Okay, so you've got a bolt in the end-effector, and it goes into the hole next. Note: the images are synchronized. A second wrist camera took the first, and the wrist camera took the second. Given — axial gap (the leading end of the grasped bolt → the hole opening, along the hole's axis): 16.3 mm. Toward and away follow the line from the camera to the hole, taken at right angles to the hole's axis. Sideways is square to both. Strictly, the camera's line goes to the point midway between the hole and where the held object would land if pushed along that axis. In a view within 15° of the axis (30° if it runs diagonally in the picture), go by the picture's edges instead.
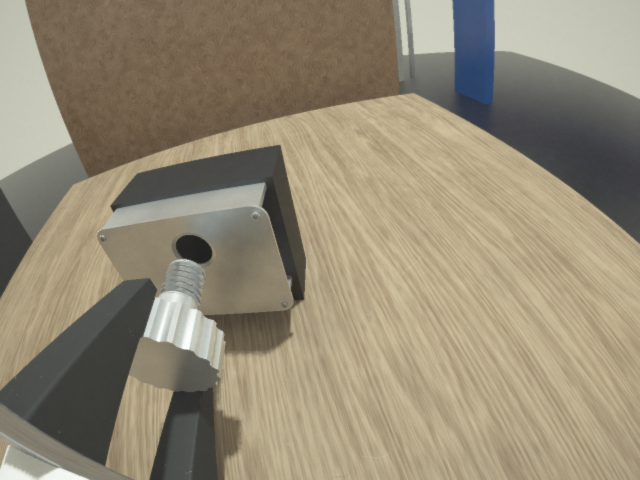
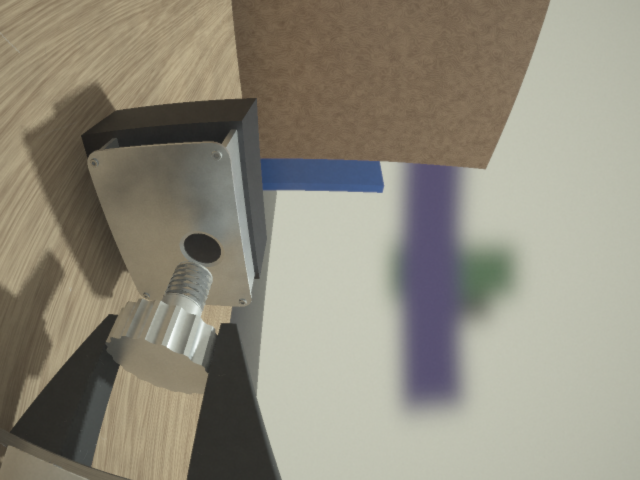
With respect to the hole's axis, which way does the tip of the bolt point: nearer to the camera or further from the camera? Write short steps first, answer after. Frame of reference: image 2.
Tip at x=194, y=274
50 mm back along its center line: x=160, y=364
If it were straight, that would be at x=164, y=363
The difference has a component of 3.1 px further from the camera
At about 1.01 px/mm, that's 3.1 / 1.01 = 3.1 mm
Its tail end leans asin(3.1 / 50) = 4° that way, so its tip points nearer to the camera
Final answer: nearer
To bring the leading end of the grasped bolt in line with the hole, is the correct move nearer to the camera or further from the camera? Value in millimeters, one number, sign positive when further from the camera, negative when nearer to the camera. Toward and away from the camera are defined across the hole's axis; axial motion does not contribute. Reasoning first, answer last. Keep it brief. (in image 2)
Image 2: tip at x=194, y=274, hole at x=201, y=249
Image 1: tip at x=187, y=272, hole at x=193, y=251
Let g be the gap along the axis, d the offset away from image 2's camera, and s the offset to the right in image 2
s ≈ 0.9 mm
In image 2 it looks 12.5 mm out along the axis: 0.71 g + 0.71 d = 12.5
In image 1 it looks 1.2 mm across the axis (right is positive): 0.98 d - 0.2 s = 1.2
Solving: g = 16.2 mm, d = 1.4 mm
Final answer: -1.4
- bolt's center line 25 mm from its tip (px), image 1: x=175, y=313
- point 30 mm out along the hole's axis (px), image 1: x=176, y=293
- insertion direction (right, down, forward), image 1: [0.00, -0.63, 0.77]
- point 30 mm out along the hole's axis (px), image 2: x=185, y=292
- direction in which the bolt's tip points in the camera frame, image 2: [0.05, -0.66, 0.75]
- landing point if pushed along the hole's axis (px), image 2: x=202, y=252
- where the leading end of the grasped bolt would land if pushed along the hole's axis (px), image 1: x=196, y=250
